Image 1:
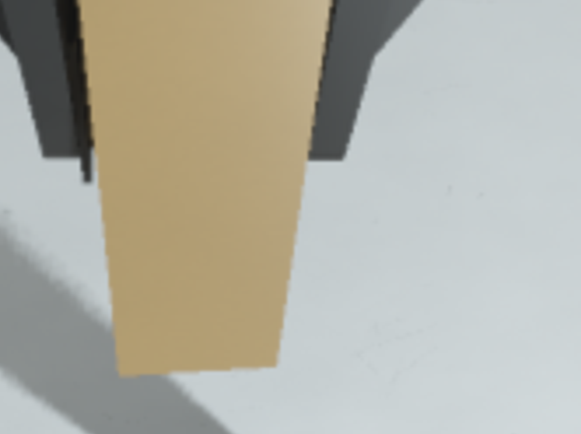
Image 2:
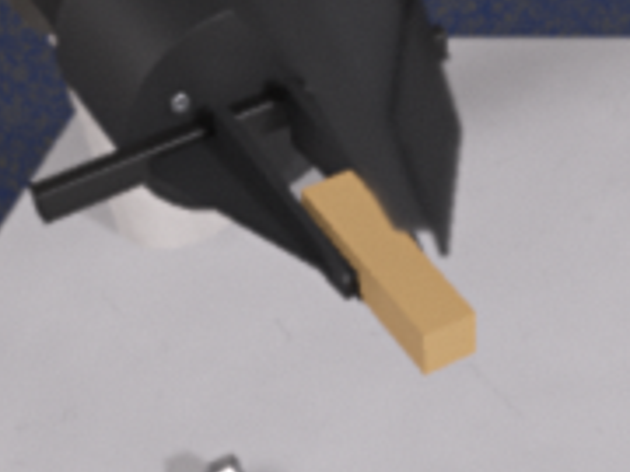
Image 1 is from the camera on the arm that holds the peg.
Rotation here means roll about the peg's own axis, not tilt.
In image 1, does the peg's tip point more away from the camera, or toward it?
Away
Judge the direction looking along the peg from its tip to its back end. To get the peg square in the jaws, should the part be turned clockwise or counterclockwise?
Counterclockwise
